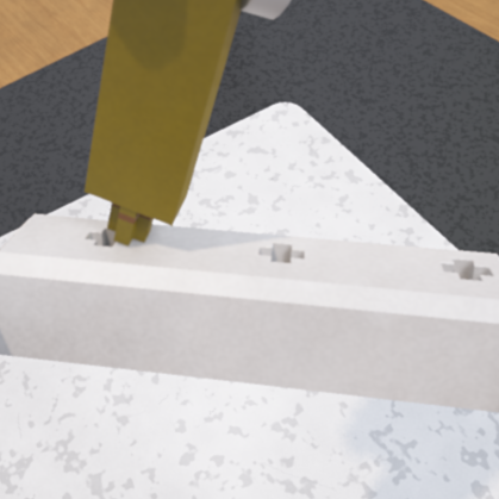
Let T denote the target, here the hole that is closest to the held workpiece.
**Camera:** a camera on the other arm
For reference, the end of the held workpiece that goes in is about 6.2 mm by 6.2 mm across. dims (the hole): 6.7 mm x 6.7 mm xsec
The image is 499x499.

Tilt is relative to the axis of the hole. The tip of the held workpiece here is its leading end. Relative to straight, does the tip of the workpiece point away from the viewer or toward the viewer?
away
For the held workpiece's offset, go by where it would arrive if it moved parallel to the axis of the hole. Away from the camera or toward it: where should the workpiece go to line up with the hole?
Away from it
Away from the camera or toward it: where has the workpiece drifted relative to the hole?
Toward it
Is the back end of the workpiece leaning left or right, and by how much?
Right, 8.3°
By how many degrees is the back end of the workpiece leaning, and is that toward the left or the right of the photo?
8.3°, toward the right.
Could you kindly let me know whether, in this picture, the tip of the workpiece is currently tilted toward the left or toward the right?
The tip is tilted toward the left.
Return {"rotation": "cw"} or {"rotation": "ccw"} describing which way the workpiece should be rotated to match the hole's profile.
{"rotation": "ccw"}
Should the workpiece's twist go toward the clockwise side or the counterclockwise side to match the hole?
counterclockwise
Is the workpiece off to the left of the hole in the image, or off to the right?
It's off to the right.
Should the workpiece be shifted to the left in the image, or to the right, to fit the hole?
It should be shifted to the left.
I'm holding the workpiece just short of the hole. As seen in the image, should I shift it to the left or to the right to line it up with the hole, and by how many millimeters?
To the left, 3.0 mm
